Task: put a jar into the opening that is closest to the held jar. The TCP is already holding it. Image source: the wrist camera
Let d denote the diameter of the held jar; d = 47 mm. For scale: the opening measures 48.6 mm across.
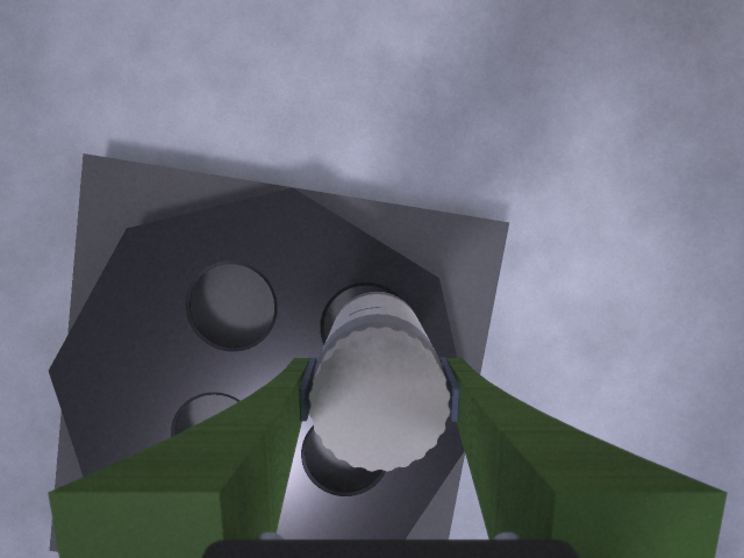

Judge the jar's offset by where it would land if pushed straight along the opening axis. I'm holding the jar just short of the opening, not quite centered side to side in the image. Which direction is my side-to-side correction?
Leftward.
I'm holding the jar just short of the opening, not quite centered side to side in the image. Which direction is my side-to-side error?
Rightward.
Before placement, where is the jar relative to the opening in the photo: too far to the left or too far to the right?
It's too far to the right.
